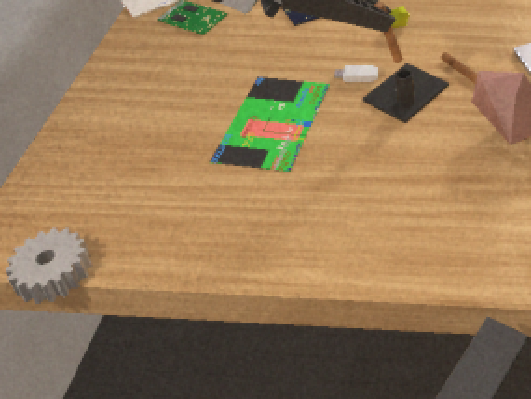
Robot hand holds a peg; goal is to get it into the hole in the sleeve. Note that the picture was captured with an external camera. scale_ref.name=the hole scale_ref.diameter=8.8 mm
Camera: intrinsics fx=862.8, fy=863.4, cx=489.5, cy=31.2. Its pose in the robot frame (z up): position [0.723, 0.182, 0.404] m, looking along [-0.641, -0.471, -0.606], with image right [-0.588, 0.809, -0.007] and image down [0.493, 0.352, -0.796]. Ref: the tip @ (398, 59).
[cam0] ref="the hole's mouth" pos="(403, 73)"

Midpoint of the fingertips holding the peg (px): (388, 20)
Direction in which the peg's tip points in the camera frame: [0.19, 0.74, 0.65]
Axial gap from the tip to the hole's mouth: 9.0 mm
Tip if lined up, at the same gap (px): (402, 63)
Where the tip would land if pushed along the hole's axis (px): (399, 69)
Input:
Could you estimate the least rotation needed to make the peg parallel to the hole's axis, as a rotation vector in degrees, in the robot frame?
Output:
[-6, -9, 0]
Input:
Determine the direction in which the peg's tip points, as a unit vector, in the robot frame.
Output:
[-0.16, 0.10, -0.98]
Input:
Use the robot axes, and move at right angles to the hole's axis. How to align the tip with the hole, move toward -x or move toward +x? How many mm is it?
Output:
+x, 1.3 mm
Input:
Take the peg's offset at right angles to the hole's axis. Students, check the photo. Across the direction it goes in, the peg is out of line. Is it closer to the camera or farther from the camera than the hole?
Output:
Farther
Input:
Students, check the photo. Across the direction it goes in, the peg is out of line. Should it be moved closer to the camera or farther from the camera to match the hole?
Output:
Closer
